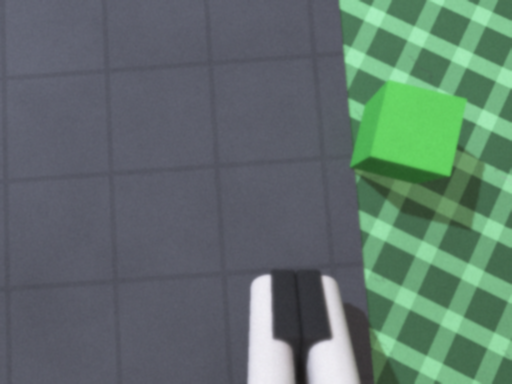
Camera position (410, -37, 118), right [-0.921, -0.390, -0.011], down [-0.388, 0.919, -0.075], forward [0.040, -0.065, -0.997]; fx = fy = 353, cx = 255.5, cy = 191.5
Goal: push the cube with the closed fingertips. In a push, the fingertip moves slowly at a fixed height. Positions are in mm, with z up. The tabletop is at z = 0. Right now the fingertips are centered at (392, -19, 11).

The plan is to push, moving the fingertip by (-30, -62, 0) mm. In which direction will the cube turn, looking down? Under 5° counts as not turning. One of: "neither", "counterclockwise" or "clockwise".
counterclockwise

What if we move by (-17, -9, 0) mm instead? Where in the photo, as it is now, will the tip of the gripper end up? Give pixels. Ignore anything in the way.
(355, 292)

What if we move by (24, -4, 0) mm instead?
(226, 252)

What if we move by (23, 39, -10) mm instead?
(177, 374)

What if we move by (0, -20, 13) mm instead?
(327, 235)

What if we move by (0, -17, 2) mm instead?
(315, 245)
